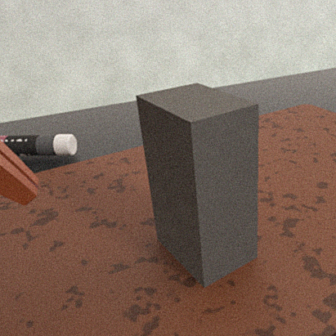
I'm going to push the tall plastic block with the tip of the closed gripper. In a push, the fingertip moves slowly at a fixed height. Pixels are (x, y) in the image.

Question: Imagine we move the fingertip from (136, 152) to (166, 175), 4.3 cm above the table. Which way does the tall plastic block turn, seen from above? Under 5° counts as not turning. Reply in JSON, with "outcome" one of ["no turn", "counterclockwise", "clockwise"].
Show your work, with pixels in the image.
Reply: In the image, it goes mostly right.
The center of mass is at (200, 181).
The push's line passes below the center of mass.
Pushing right, below the center of mass, turns it counterclockwise.
Answer: {"outcome": "counterclockwise"}
